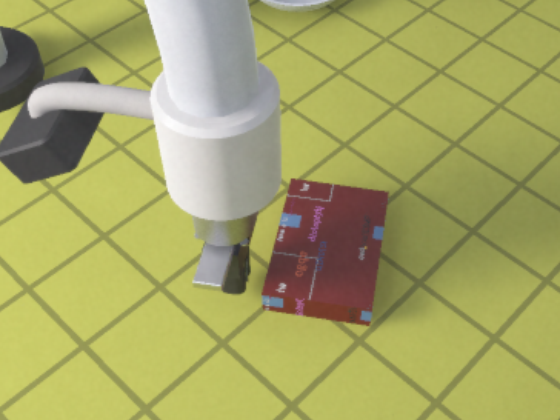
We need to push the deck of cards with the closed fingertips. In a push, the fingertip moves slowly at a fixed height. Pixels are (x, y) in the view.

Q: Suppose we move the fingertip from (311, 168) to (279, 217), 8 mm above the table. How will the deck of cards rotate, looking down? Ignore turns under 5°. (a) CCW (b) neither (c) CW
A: a
